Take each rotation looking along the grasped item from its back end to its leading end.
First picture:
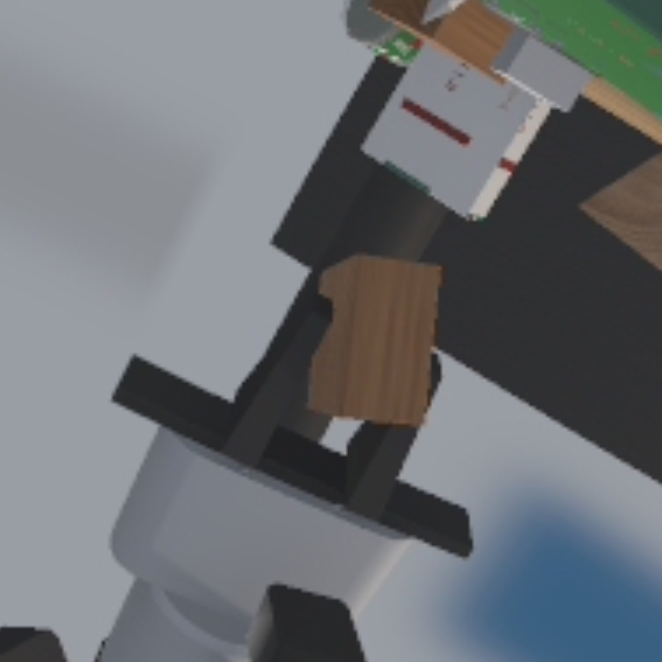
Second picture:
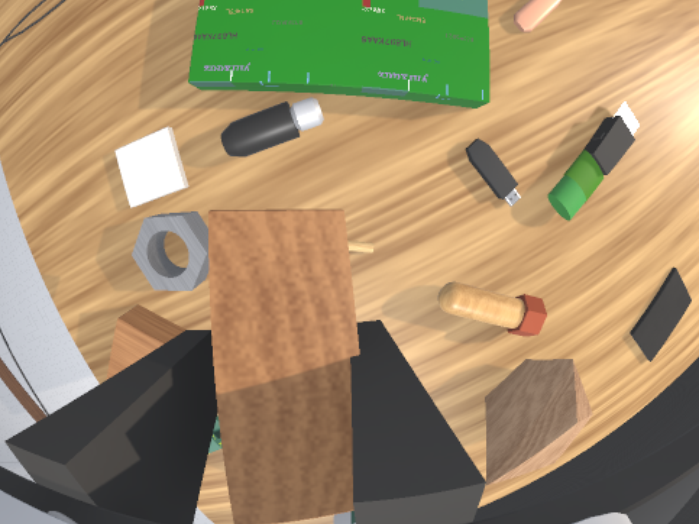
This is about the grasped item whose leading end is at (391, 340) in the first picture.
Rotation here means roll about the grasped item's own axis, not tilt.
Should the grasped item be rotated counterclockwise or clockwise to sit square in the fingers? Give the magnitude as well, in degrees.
counterclockwise, 19°

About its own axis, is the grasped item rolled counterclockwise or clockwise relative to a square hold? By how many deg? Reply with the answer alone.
clockwise, 19°
